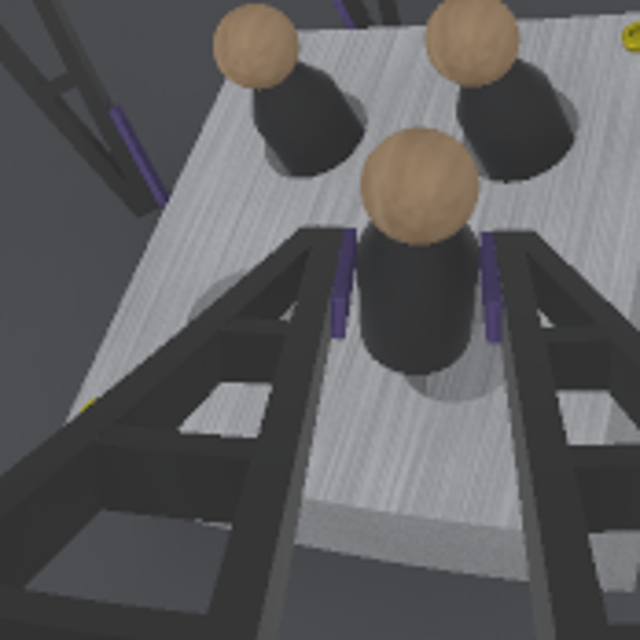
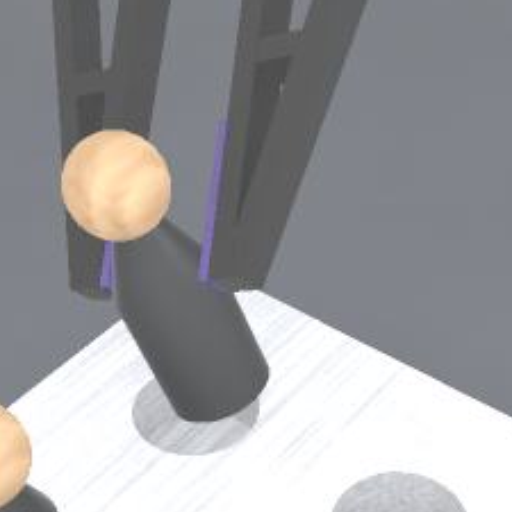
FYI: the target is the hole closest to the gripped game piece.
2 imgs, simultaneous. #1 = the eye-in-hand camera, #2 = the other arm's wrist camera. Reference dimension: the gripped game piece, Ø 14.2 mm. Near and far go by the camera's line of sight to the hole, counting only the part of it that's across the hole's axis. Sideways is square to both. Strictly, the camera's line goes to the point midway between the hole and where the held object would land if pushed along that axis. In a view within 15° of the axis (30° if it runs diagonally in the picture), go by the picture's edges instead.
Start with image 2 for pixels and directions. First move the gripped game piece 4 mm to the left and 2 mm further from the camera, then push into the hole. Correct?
Not yet. Tilt the gripped game piece's upper end 18° to the right and 12° nearer to the camera, pivoting on its bottom. Then make that move, and guide it straight in.
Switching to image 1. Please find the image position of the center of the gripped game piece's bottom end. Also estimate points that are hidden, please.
[416, 329]
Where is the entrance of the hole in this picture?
[463, 342]
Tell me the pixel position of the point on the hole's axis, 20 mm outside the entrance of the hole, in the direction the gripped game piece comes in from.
[407, 265]
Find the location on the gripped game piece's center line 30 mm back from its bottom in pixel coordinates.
[419, 195]
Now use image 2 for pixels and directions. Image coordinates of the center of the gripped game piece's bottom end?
[222, 390]
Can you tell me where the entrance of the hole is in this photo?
[196, 408]
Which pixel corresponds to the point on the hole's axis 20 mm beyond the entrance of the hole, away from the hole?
[182, 298]
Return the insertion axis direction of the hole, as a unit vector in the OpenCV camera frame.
[0.01, 0.64, 0.77]
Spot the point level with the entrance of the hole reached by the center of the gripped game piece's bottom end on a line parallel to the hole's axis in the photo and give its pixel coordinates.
[225, 416]
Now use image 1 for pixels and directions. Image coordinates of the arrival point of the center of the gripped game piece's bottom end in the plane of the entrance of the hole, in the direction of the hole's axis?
[430, 347]
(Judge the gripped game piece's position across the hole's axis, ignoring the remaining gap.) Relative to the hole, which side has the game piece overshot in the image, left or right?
Left
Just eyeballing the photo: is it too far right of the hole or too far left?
It's too far left.
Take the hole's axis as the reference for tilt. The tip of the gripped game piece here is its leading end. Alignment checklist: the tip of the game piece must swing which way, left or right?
right
